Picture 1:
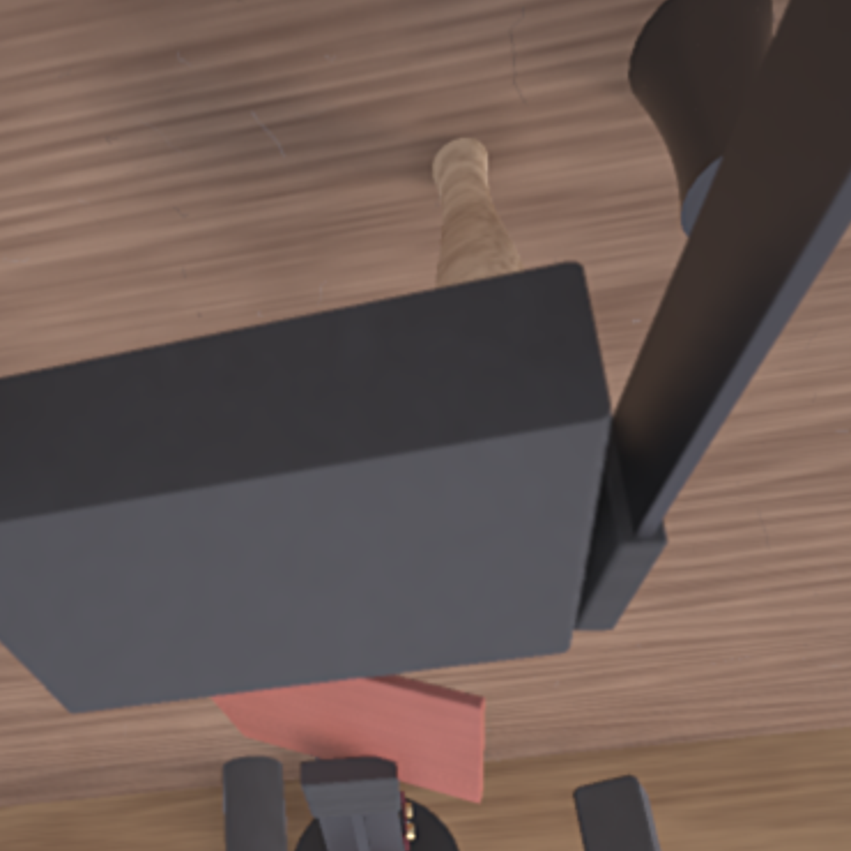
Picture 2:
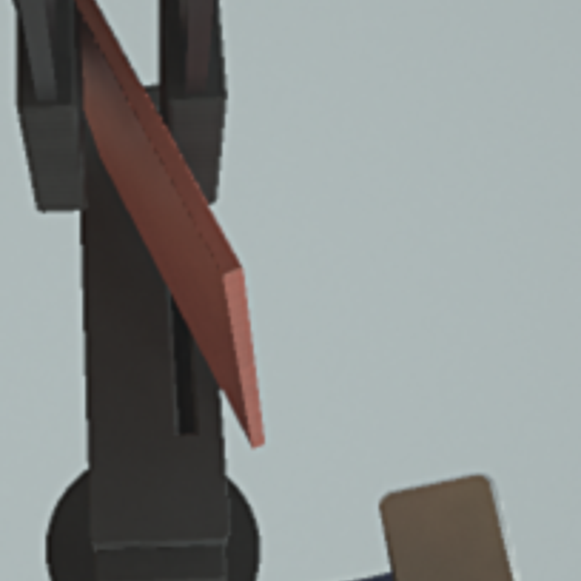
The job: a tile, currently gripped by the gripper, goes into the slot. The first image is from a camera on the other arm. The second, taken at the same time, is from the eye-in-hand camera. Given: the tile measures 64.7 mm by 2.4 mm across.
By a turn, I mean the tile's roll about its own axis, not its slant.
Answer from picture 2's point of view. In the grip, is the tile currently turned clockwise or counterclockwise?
counterclockwise
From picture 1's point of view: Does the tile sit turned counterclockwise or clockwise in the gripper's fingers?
clockwise
